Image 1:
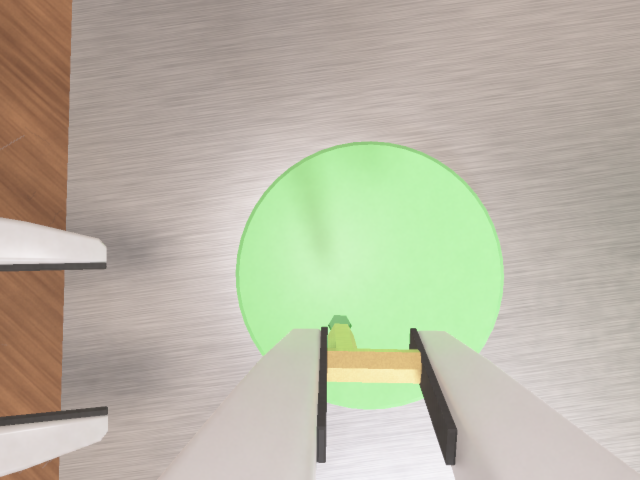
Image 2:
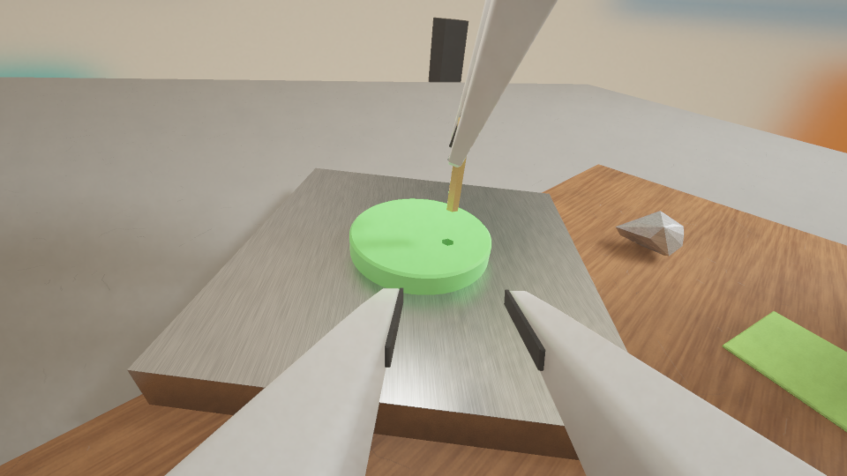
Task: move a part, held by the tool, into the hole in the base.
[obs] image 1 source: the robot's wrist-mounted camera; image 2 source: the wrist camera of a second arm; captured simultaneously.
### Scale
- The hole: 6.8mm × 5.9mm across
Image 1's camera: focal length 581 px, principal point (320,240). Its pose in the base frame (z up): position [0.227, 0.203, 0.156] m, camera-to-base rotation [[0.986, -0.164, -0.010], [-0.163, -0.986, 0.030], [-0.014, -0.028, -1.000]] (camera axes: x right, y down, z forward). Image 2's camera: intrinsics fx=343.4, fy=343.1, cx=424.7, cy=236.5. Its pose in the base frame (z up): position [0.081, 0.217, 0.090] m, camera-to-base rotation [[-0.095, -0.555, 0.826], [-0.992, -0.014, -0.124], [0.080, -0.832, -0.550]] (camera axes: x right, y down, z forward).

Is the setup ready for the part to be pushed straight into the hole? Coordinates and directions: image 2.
Yes. It's lined up and straight, so slide it straight in.
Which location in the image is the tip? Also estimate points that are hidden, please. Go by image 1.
(340,334)
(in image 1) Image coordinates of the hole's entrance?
(339,325)
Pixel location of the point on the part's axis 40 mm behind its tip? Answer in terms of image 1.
(344,366)
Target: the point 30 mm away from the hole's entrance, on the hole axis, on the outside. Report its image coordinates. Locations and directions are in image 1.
(342,341)
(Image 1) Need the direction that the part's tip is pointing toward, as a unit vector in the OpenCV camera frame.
[0.02, 0.02, 1.00]
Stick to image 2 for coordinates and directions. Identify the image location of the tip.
(452,209)
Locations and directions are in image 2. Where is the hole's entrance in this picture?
(447,242)
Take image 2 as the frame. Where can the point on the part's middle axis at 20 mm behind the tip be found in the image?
(457,171)
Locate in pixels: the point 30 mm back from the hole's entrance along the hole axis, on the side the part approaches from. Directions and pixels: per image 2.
(455,190)
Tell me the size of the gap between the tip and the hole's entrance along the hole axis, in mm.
19.5 mm
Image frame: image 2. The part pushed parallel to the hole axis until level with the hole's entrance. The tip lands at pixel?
(447,242)
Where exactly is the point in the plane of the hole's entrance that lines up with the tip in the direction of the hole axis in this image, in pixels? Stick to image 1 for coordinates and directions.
(339,325)
